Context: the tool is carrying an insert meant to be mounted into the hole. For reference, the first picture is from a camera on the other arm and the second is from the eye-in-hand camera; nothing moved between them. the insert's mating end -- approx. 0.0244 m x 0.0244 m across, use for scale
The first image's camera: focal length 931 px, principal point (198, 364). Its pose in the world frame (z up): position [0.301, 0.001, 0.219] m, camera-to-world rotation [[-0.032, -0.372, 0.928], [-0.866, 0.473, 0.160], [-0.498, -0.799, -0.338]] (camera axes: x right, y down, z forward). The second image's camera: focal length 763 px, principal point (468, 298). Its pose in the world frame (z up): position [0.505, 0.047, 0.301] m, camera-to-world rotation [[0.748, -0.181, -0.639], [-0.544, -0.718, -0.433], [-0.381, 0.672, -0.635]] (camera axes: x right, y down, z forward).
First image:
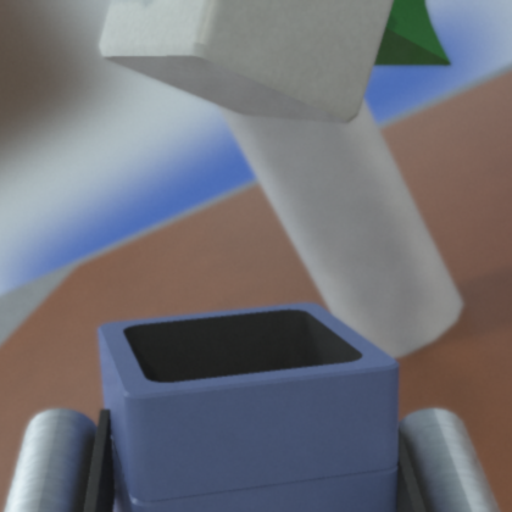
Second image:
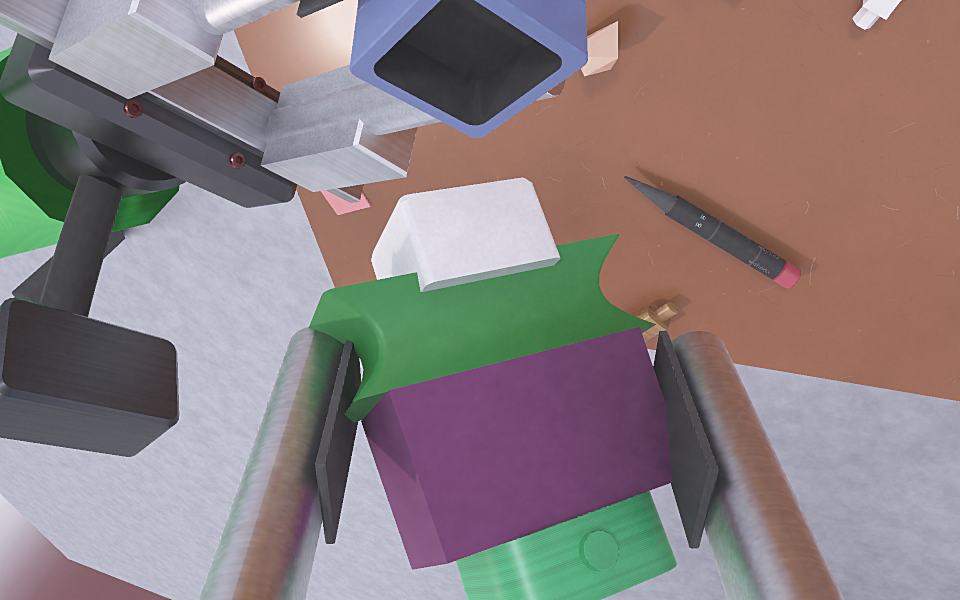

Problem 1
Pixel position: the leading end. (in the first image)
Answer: (223, 89)
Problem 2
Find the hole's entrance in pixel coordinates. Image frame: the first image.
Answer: (234, 341)
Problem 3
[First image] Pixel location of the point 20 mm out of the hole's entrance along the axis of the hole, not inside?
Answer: (228, 192)
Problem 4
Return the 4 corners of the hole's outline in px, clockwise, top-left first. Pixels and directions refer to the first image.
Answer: (120, 326), (302, 307), (370, 359), (148, 385)
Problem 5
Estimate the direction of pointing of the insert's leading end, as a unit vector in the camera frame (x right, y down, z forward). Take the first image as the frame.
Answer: [-0.28, 0.95, 0.12]
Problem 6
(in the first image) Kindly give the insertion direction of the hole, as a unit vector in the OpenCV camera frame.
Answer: [0.05, 0.95, 0.31]
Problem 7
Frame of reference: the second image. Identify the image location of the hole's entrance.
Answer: (466, 66)
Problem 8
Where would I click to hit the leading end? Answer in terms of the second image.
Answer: (446, 217)
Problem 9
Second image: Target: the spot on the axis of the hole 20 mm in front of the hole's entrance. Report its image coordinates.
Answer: (462, 152)
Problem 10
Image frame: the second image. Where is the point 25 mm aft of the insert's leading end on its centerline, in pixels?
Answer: (491, 348)
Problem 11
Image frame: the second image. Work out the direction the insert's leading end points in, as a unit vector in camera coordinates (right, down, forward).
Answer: [-0.31, -0.92, 0.26]
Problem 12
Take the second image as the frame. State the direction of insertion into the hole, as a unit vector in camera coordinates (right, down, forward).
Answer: [0.04, -0.91, 0.41]
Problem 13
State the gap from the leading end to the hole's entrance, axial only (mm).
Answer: 32.7
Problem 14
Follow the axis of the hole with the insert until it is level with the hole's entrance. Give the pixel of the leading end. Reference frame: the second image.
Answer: (454, 72)
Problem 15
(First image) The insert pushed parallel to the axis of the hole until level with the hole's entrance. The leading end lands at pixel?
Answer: (233, 347)
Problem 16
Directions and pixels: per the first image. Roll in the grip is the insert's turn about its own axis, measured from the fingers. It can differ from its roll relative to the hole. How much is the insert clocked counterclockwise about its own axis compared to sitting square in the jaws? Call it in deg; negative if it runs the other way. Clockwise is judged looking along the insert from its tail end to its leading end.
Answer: -19
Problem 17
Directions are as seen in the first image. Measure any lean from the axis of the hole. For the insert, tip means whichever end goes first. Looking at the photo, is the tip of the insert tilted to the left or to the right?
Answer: To the left.
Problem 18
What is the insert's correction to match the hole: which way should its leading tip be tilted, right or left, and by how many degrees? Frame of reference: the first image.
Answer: Right, 19 degrees
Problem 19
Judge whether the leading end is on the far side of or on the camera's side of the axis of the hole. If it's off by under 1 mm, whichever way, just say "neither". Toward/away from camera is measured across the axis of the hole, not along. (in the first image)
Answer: Camera's side
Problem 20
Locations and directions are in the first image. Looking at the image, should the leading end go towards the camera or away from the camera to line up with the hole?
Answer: Away
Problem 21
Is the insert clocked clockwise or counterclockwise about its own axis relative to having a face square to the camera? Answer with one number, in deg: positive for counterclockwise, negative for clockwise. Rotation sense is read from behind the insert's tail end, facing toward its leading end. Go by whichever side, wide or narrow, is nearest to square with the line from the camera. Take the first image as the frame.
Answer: 32
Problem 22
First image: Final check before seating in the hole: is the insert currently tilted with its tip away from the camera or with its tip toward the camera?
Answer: It is tilted with its tip 11° toward the camera.
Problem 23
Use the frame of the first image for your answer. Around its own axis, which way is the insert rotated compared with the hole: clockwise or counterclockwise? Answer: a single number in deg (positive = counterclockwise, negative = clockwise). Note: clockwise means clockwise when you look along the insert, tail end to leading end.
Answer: 21
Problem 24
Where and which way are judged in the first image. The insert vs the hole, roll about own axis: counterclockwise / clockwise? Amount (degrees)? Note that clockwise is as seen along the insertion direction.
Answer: 21 deg counterclockwise
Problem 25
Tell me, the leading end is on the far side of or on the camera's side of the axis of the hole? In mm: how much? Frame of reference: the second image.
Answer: 1.7 mm to the far side
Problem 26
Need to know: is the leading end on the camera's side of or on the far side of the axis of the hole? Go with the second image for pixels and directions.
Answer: Far side
